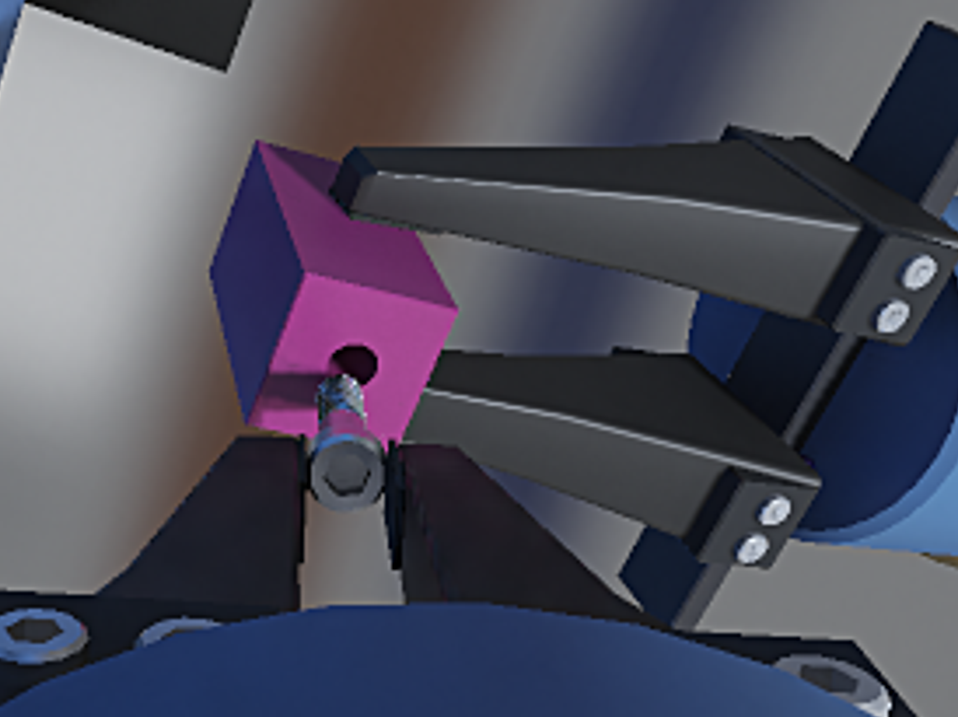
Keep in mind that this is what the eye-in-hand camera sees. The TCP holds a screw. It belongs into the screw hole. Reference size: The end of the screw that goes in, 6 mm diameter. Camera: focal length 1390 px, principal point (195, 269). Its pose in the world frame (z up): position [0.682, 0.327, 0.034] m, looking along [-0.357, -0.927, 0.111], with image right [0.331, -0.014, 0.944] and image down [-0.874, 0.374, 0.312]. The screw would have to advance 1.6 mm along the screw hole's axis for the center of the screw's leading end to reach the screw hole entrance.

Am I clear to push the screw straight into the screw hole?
No. Tilt the screw's back end 4° right and 18° to the far side, pivoting on its tip. Shift the screw 2.9 mm right and 2.5 mm to the near side. Then guide it straight in.
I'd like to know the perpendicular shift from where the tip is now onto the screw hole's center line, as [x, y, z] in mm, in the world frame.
[3.8, 0.1, 0.7]
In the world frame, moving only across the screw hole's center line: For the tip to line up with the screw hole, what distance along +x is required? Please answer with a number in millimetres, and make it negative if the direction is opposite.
3.8
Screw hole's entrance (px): (352, 367)
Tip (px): (339, 395)
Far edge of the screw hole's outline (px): (359, 387)
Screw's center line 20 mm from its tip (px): (344, 445)
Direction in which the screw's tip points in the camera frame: [0.07, -0.21, 0.98]
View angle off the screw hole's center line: 33°
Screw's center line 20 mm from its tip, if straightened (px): (371, 484)
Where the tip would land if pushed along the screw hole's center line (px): (337, 389)
